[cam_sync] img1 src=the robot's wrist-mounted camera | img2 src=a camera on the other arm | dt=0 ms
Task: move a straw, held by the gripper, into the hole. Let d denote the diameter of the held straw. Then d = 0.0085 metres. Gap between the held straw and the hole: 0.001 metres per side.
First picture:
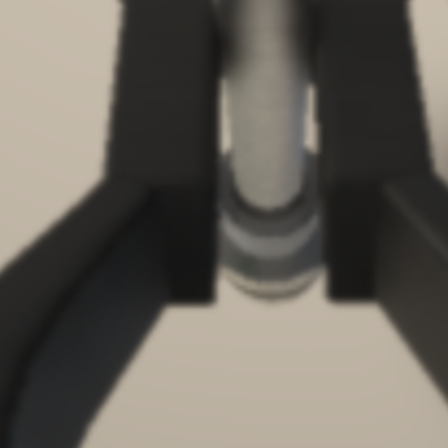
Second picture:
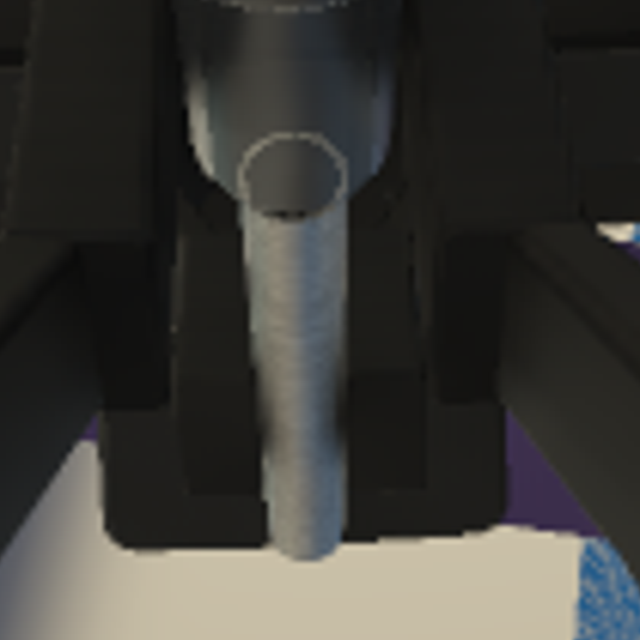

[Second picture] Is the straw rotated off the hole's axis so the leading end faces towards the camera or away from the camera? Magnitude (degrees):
away, 6°
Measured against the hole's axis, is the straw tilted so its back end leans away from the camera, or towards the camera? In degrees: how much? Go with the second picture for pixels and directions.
towards, 6°
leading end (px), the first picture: (268, 175)
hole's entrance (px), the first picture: (269, 183)
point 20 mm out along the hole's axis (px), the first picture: (268, 162)
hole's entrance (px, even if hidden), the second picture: (291, 125)
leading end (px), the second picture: (292, 176)
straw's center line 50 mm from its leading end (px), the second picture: (301, 411)
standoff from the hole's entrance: 10.1 mm
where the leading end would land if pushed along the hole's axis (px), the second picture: (291, 123)
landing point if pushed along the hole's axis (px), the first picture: (269, 185)
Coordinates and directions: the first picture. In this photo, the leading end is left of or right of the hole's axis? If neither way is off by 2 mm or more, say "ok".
ok
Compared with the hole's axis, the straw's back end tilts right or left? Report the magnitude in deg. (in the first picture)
0°
